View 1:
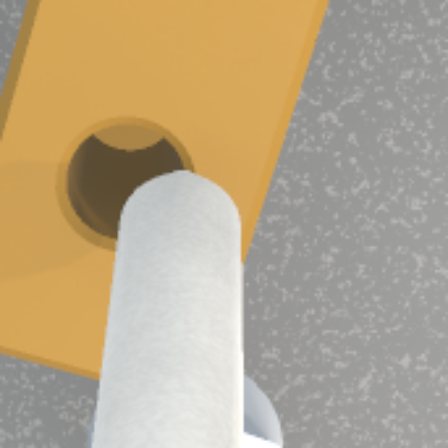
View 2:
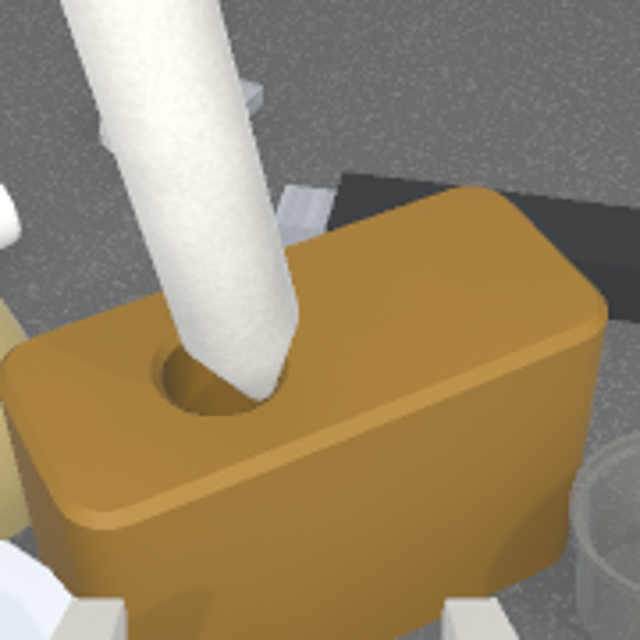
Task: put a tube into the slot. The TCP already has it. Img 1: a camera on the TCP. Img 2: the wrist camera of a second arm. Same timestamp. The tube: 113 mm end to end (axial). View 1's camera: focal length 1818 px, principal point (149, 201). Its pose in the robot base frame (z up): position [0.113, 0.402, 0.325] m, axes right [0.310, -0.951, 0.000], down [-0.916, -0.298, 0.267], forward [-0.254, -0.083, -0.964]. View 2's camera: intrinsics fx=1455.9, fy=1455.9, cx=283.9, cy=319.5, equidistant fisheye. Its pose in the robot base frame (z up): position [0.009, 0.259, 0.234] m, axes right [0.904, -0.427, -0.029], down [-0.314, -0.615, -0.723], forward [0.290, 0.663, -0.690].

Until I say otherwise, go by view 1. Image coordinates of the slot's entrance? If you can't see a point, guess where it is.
(125, 185)
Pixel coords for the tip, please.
(182, 183)
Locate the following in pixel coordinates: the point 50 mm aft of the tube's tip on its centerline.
(171, 383)
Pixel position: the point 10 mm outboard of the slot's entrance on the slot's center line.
(124, 206)
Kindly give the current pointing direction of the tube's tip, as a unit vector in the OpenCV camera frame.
[0.04, -0.43, 0.90]
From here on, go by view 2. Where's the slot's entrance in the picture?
(219, 365)
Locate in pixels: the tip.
(259, 388)
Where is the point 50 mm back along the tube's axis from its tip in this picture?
(168, 92)
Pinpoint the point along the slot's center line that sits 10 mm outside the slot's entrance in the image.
(214, 310)
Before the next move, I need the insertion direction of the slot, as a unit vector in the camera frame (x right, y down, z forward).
[0.03, 0.72, 0.69]
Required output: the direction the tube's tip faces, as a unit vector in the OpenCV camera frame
[0.18, 0.65, 0.74]
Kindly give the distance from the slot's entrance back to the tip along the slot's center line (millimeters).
1 mm
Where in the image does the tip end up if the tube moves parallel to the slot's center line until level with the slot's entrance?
(260, 392)
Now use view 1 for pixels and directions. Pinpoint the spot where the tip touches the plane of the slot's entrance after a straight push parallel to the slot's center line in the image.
(182, 181)
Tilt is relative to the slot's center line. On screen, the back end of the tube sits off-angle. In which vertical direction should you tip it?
Up
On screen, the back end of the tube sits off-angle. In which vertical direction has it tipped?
Down
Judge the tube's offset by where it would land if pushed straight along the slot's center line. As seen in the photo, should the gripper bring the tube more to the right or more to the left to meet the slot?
It should bring it more to the left.
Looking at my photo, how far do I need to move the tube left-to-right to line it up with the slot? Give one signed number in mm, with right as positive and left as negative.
-7 mm
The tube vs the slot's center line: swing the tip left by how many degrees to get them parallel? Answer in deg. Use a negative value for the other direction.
2
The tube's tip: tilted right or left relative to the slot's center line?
right
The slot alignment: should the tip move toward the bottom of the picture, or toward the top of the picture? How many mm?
0 mm
